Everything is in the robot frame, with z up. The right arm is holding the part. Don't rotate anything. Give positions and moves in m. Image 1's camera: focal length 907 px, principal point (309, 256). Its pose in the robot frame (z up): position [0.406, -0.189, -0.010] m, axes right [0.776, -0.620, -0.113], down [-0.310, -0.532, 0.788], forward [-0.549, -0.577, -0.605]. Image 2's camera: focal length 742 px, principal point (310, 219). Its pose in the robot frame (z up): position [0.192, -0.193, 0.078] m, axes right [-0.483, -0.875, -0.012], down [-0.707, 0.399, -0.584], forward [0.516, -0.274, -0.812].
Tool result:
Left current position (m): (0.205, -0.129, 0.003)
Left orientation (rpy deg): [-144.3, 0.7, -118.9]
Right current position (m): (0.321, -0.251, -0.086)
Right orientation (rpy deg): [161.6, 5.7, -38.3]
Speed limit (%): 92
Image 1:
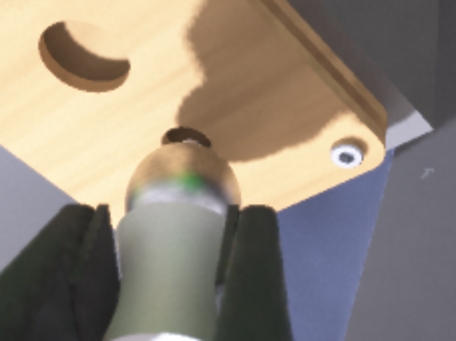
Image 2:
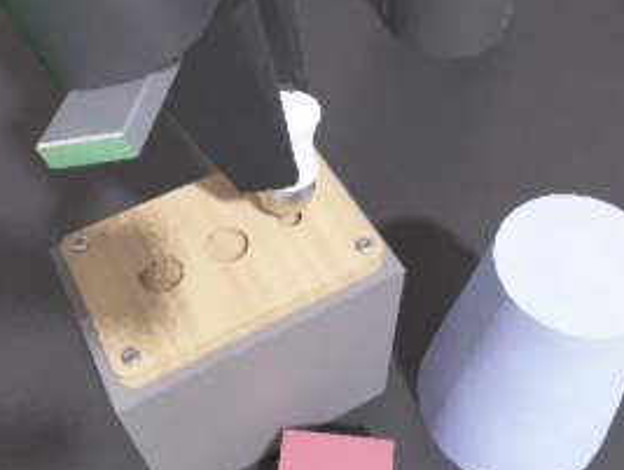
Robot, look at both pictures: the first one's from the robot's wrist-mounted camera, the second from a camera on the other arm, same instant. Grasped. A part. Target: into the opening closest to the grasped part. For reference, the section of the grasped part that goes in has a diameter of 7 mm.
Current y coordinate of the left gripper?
-0.129
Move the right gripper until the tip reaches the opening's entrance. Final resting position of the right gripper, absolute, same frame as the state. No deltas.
(0.320, -0.251, -0.087)
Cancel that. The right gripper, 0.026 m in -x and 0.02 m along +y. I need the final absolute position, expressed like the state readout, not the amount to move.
(0.295, -0.231, -0.086)
